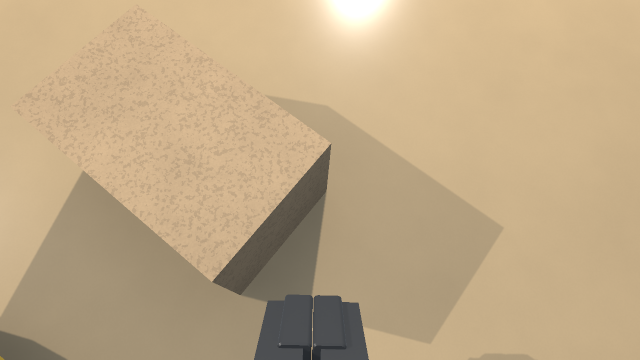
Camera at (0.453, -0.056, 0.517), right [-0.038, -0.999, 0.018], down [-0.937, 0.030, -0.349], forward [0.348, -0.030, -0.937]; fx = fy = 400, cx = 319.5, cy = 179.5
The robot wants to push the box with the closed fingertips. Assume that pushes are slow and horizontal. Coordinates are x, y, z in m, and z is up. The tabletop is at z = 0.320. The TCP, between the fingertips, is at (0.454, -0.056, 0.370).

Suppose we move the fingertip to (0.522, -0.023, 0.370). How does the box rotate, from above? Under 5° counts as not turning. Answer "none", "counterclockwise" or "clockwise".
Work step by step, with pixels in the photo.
The push goes from (312, 325) to (225, 147).
In the photo, it goes mostly up.
The center of mass is at (190, 154). Projected to the push's height, it's at (175, 133).
The push's line passes right of the center of mass.
Pushing up, right of the center of mass, turns it counterclockwise.
Answer: counterclockwise
